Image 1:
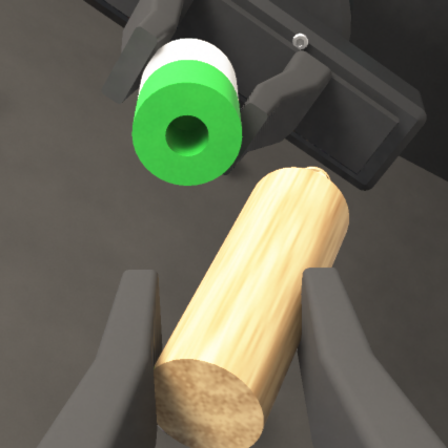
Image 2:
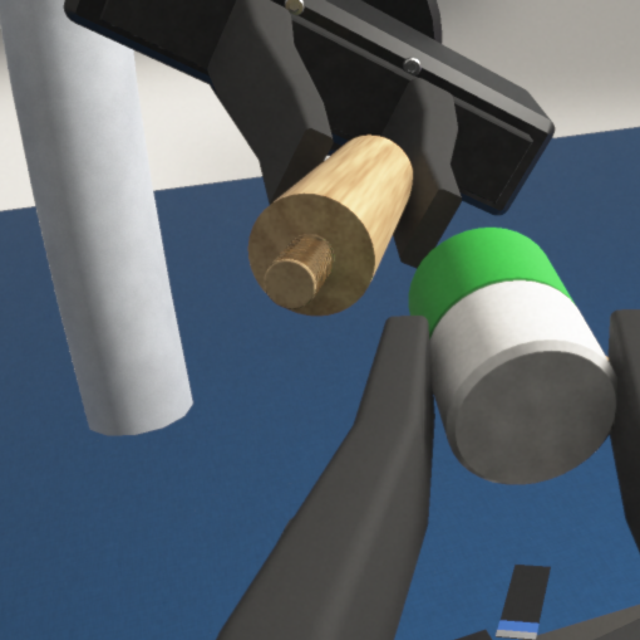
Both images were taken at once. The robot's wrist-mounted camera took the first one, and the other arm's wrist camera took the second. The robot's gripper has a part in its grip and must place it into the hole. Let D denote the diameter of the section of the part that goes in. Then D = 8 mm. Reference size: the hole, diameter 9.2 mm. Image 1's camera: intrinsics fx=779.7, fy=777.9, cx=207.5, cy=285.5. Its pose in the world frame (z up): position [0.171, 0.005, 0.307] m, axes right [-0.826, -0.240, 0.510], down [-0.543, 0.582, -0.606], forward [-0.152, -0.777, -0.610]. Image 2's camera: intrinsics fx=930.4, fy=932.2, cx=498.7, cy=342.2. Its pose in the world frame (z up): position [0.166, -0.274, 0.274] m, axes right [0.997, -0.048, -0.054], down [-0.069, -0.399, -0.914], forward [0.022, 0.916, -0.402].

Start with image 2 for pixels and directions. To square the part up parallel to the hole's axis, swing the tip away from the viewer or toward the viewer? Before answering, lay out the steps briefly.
Tip at [289, 285]
50 mm back along its center line: [352, 202]
If it were straight, that would be at [276, 156]
The difference has a component of 57.9 px away from the viewer
At about 4.88 px/mm, that's 57.9 / 4.88 = 11.9 mm
Its back end leans asin(11.9 / 50) = 14° that way, so its tip points toward the viewer
So: away
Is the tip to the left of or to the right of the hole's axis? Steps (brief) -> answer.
Tip at [289, 285], hole at [482, 295]
Gap along the axis ≈ 1.4 mm
Pushed straight in, it lands at [289, 289]
Its miss has a component of 183.7 px to the left
Scale that way ≈ 6.71 px/mm
Offset = 183.7 / 6.71 = 27.4 mm
So: left
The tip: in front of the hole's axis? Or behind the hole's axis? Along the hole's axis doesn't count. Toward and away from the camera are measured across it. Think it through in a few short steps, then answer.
Image 2: tip at [289, 285], hole at [482, 295]
Image 1: tip at [313, 182], hole at [187, 135]
Let g be the gap along the axis, d the offset away from image 2's camera, and s the offset to the right in image 2
s ≈ -27.4 mm
In image 2 it looks 12.7 mm out along the axis: 0.54 g - 0.83 d - 0.15 s = 12.7
In image 1 it looks 8.7 mm out along the axis: 0.38 g + 0.74 d - 0.56 s = 8.7
Solving: g = 1.2 mm, d = -9.6 mm
So: in front
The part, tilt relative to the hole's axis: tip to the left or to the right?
left
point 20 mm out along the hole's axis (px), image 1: [185, 177]
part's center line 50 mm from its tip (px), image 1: [248, 316]
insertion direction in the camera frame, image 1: [-0.01, -0.55, 0.83]
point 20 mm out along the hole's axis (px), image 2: [456, 237]
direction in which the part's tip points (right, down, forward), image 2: [-0.04, 0.38, -0.92]
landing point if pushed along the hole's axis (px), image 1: [313, 179]
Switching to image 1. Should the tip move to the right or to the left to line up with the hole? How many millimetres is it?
left, 25.3 mm
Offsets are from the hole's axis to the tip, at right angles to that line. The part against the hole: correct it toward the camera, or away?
toward the camera
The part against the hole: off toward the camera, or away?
away
